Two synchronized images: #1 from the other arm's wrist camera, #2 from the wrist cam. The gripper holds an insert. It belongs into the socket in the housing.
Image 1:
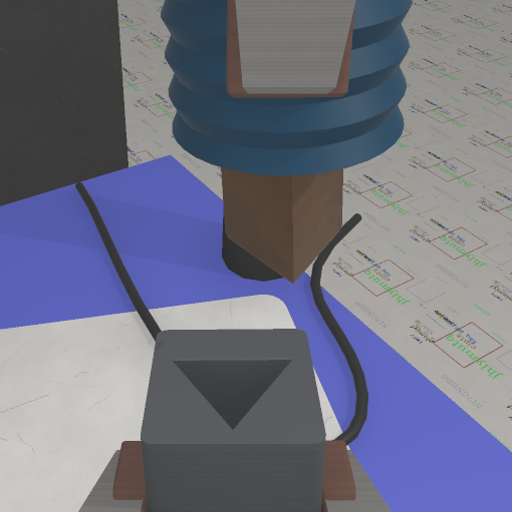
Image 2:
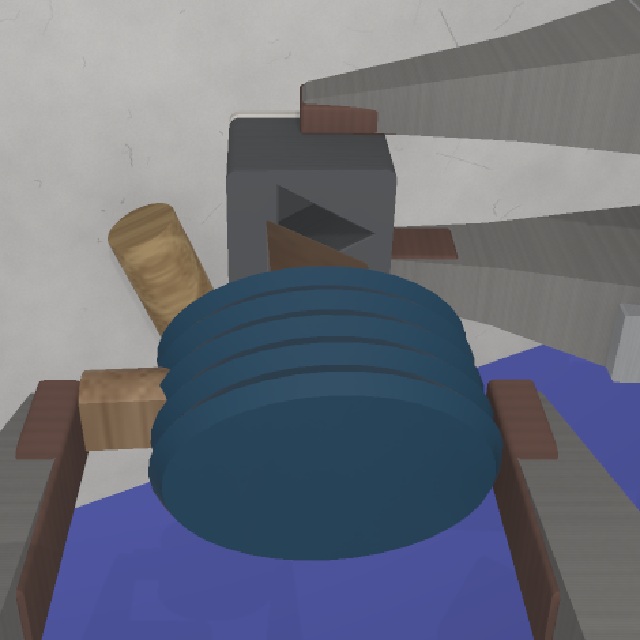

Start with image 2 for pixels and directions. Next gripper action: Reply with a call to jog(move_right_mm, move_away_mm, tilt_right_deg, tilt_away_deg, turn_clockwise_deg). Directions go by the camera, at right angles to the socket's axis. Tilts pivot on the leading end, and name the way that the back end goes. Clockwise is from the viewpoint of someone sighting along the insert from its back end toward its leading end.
jog(2.2, 9.0, -2, -3, 1)
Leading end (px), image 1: (286, 249)
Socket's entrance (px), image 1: (231, 379)
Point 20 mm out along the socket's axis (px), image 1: (230, 274)
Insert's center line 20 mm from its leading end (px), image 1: (284, 126)
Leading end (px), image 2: (300, 264)
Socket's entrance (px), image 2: (310, 235)
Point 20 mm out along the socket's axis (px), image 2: (316, 298)
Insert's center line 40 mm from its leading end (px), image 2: (325, 455)
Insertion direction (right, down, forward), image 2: [0.00, -0.47, 0.88]
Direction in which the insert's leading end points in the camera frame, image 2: [-0.04, -0.51, 0.86]
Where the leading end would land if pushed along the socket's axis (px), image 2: (294, 194)
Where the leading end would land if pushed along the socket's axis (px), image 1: (283, 368)
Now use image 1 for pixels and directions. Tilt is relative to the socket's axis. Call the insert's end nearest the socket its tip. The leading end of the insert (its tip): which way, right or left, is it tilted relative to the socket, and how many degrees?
Right, 2°
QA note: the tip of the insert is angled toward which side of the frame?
Right
